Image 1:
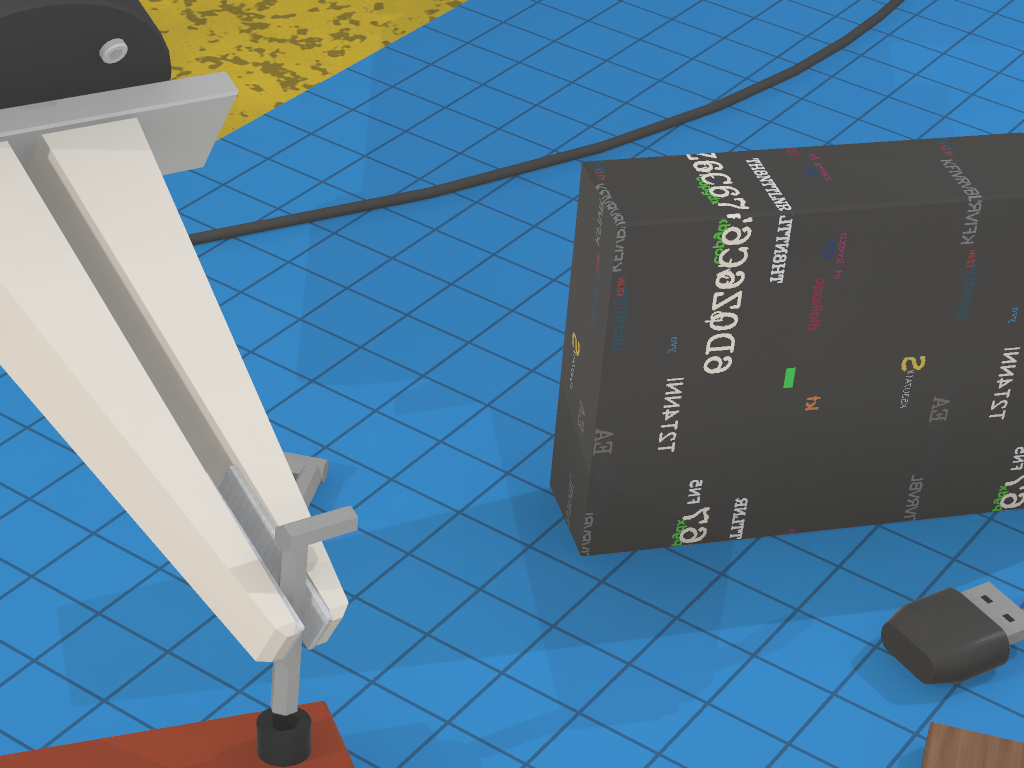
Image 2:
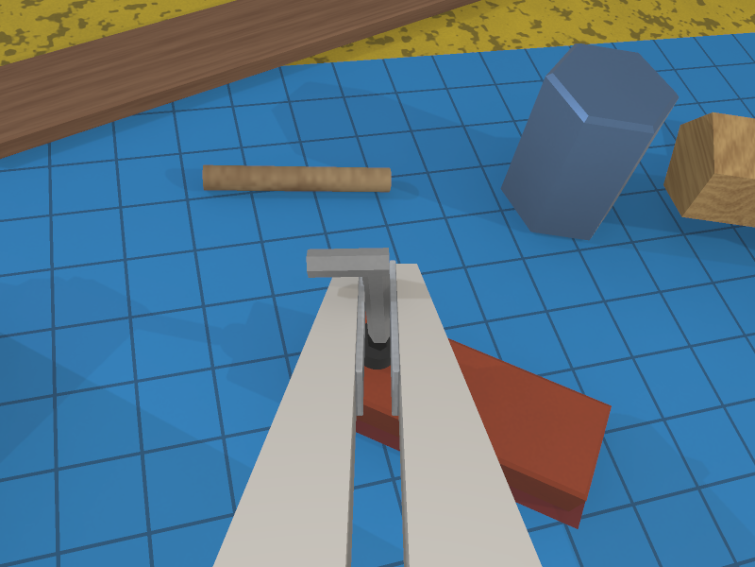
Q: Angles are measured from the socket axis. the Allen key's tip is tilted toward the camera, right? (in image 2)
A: no

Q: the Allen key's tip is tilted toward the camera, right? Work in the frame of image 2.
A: no

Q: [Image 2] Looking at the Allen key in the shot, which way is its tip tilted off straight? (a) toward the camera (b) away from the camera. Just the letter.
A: b

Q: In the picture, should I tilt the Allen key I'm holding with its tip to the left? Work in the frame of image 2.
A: Yes

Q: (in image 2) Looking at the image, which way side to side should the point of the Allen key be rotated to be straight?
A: Left

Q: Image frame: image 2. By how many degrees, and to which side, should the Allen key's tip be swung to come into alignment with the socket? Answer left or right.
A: 6 degrees, left

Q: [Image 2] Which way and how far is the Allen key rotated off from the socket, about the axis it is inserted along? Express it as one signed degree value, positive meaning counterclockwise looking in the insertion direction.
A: +23°

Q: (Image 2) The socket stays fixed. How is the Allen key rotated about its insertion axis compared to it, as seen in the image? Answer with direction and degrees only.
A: counterclockwise 23 degrees

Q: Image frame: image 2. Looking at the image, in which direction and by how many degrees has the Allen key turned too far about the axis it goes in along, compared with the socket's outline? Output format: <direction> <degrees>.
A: counterclockwise 23
